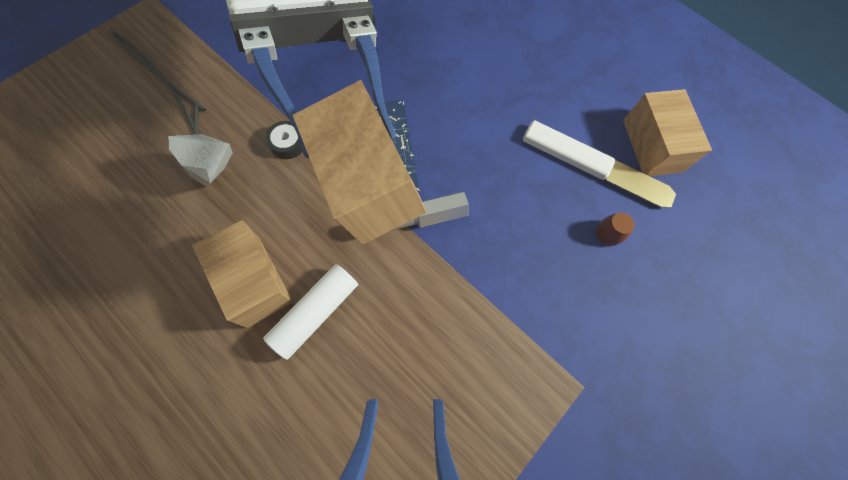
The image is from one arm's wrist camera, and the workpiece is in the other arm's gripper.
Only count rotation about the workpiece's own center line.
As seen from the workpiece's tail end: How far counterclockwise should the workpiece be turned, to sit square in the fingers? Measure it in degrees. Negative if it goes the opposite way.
21
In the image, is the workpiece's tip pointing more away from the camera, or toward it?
Toward
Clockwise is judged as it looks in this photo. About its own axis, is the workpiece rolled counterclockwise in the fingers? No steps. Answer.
Yes
